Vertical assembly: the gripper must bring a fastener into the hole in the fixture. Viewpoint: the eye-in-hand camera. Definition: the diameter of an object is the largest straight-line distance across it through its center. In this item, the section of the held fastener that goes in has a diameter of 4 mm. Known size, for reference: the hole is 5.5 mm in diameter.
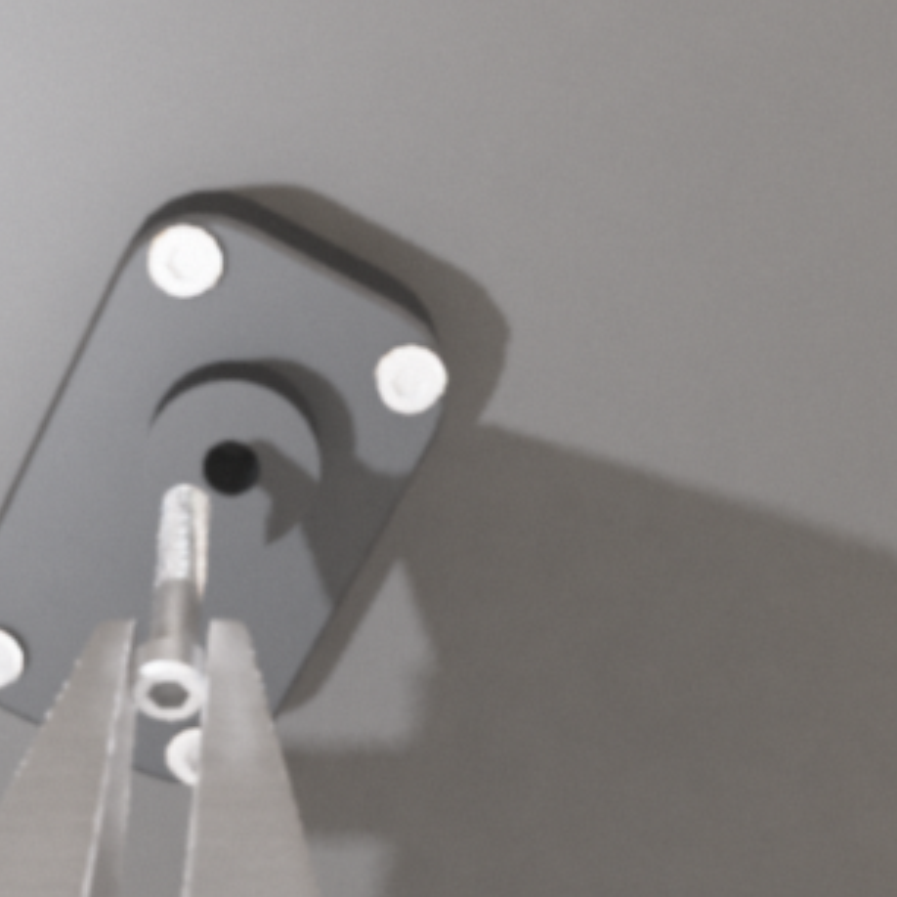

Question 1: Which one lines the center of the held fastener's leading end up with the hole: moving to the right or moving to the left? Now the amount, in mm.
right, 3 mm
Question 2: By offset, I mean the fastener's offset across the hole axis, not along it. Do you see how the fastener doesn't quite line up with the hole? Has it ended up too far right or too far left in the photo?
It's ended up too far left.
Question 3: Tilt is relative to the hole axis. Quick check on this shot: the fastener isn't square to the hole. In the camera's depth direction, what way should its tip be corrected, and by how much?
Away from the camera, 21°
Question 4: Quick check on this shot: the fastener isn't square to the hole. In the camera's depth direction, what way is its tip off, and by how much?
Toward the camera, 21°
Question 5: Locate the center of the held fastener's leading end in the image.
(186, 502)
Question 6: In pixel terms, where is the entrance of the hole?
(231, 468)
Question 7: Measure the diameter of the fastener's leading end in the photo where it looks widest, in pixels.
46 px
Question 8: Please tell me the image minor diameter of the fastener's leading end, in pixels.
36 px
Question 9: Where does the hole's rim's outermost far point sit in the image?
(226, 496)
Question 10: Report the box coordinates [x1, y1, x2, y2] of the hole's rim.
[201, 439, 260, 496]
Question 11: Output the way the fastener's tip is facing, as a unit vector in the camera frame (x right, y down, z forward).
[0.00, -0.70, 0.71]
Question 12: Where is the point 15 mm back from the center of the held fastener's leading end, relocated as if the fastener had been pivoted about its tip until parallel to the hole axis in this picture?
(174, 561)
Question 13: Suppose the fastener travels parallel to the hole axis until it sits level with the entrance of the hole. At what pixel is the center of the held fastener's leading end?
(195, 461)
